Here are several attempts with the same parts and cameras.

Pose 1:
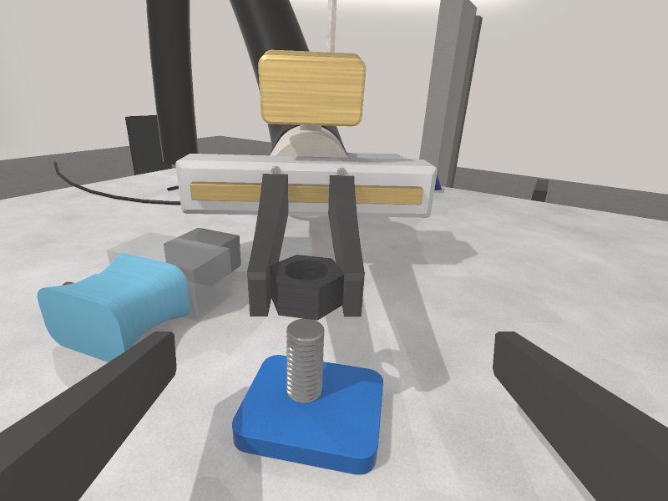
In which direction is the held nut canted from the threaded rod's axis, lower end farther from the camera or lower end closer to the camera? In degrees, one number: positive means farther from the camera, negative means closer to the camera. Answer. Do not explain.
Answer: 0
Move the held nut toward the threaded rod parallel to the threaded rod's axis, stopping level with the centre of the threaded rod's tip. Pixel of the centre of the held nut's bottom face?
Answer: [305, 328]
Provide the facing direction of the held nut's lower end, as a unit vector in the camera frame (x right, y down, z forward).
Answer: [-0.03, 0.91, 0.40]

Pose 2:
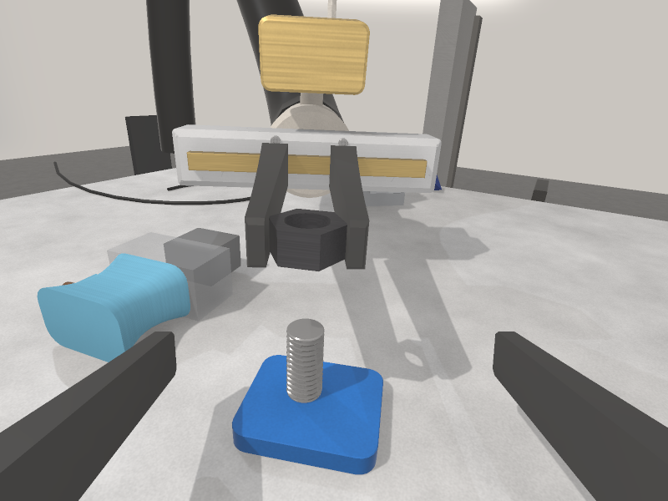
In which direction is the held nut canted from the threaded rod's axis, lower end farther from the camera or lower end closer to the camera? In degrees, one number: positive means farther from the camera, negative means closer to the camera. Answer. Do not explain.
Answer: 0
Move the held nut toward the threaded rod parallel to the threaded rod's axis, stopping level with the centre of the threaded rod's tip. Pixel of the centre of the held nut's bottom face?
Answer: [305, 328]
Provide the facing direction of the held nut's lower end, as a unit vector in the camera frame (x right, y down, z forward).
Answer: [-0.04, 0.91, 0.40]

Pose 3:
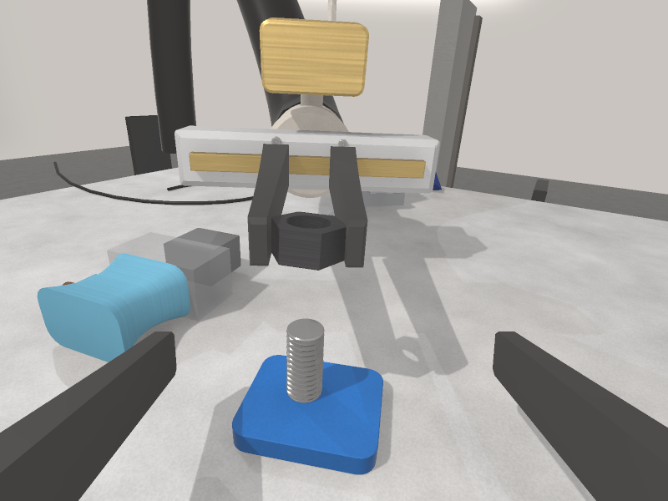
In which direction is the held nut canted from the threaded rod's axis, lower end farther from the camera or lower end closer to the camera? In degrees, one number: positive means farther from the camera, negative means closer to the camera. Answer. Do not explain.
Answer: -3
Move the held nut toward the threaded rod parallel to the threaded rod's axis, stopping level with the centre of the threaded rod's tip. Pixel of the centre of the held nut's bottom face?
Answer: [305, 323]
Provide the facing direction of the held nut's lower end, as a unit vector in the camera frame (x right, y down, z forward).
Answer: [-0.08, 0.93, 0.35]

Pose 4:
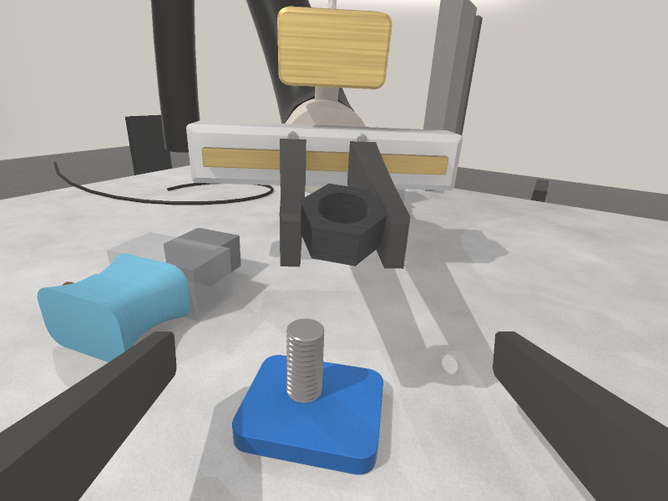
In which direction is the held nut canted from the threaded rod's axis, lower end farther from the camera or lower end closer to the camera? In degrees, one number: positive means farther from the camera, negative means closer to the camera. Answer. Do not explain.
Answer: 19
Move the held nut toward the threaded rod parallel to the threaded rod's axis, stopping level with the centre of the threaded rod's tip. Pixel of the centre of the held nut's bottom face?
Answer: [334, 335]
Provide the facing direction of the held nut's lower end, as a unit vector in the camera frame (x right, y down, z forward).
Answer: [-0.06, 0.73, 0.68]

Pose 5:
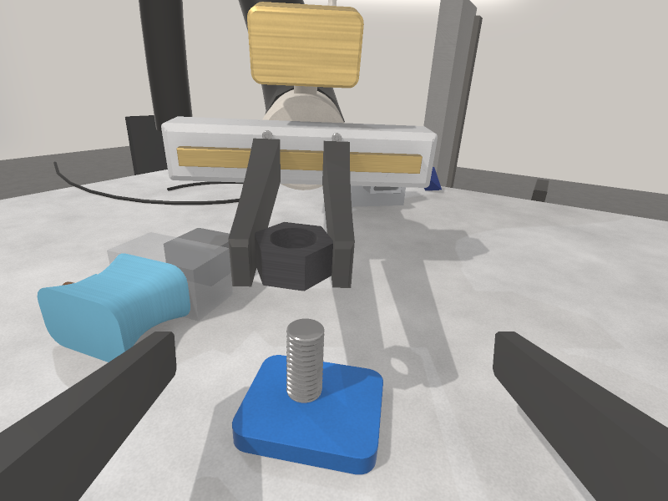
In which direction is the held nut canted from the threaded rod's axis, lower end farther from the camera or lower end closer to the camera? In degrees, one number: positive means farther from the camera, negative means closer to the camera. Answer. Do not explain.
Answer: 4
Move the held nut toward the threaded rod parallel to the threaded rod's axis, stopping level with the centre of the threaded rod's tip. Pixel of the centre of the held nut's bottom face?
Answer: [293, 332]
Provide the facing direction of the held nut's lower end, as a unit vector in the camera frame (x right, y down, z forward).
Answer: [-0.04, 0.88, 0.46]

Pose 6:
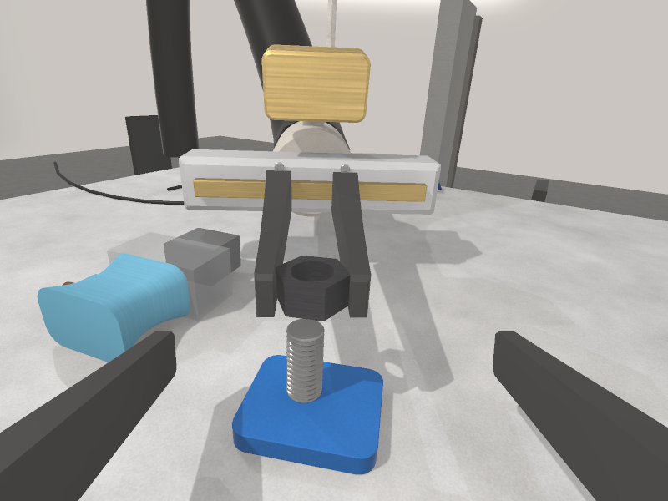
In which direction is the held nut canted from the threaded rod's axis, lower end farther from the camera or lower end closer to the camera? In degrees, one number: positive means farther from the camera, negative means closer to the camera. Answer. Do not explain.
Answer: 0
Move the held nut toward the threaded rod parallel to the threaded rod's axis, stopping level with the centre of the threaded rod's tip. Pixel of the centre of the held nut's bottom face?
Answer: [311, 328]
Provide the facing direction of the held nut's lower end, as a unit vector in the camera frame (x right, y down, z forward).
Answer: [-0.02, 0.91, 0.41]

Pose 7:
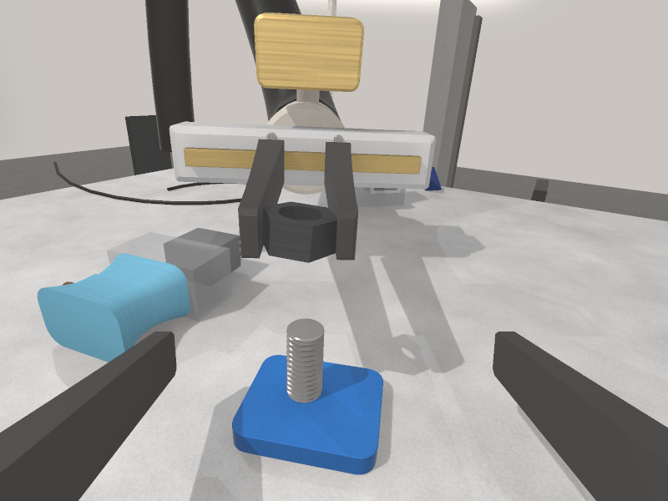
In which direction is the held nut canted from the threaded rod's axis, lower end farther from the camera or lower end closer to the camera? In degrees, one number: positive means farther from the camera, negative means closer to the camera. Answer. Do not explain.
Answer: -1
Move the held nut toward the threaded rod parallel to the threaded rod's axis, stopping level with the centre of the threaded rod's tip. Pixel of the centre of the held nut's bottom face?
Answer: [297, 322]
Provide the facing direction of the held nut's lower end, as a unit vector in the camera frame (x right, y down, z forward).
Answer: [-0.12, 0.92, 0.38]

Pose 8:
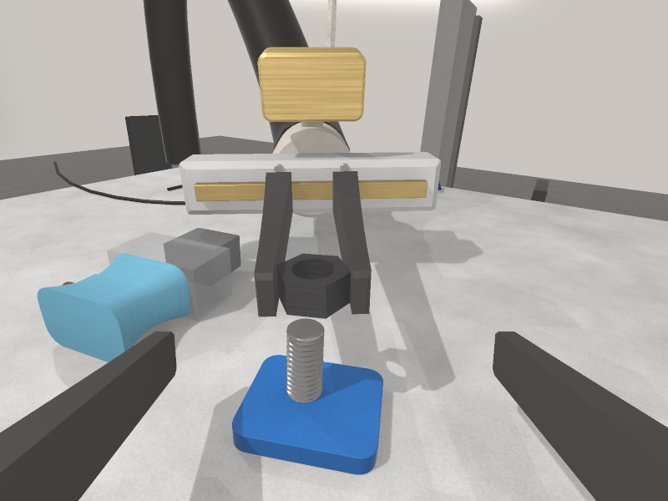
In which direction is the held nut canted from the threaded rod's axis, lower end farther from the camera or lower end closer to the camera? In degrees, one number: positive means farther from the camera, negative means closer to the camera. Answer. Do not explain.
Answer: 1
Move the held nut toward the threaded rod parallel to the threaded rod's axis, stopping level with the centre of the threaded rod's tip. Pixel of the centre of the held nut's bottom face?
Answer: [313, 328]
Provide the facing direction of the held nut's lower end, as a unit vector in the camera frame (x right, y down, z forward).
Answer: [0.00, 0.91, 0.42]
